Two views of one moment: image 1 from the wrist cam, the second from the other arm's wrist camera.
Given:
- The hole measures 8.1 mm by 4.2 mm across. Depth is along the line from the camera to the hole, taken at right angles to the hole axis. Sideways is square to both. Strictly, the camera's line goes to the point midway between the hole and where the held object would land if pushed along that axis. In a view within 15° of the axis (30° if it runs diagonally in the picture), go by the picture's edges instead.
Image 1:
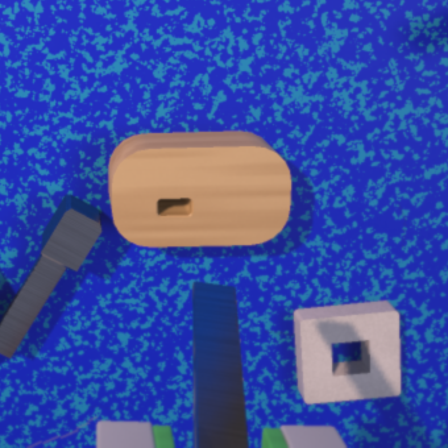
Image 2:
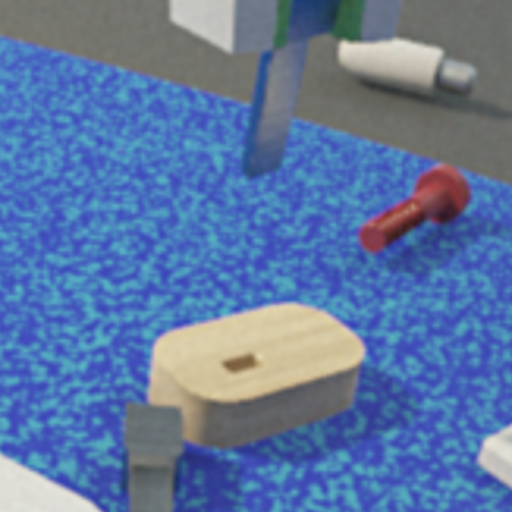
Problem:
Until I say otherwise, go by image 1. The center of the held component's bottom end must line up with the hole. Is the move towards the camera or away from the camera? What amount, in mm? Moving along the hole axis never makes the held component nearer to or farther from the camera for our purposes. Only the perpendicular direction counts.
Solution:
Away, 3 mm
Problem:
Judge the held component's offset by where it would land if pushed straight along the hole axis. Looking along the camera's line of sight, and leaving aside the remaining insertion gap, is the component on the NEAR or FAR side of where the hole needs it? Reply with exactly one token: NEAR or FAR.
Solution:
NEAR
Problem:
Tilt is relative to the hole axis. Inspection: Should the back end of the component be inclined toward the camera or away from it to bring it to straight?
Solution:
The back end should be inclined 13.1° toward the camera.
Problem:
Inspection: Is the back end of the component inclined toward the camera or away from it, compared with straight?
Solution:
The back end is inclined 13.1° away from the camera.
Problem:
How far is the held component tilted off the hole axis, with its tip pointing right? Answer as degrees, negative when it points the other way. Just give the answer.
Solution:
15.9
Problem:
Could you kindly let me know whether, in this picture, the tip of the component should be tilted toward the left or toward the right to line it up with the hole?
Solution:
The tip should be tilted toward the left.
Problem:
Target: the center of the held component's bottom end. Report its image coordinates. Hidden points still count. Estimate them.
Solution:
[213, 290]
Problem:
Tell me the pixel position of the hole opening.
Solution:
[174, 207]
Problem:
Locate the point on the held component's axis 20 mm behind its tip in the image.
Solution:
[218, 403]
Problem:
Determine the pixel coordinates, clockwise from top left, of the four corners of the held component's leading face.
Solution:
[193, 280], [236, 286], [233, 299], [191, 293]
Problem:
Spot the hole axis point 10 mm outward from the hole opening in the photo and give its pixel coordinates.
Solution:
[182, 228]
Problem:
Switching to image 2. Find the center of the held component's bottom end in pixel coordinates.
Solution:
[260, 168]
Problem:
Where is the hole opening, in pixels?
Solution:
[243, 362]
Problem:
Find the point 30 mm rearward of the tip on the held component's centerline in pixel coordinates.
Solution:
[288, 28]
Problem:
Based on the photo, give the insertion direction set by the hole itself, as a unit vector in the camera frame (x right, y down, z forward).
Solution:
[-0.04, 0.88, 0.47]
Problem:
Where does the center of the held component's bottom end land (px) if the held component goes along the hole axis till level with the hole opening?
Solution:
[233, 354]
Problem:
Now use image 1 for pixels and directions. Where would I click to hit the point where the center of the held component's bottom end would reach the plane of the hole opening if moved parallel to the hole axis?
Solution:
[174, 195]
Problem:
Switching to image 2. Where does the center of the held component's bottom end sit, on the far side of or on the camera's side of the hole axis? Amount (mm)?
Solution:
Far side, 2 mm
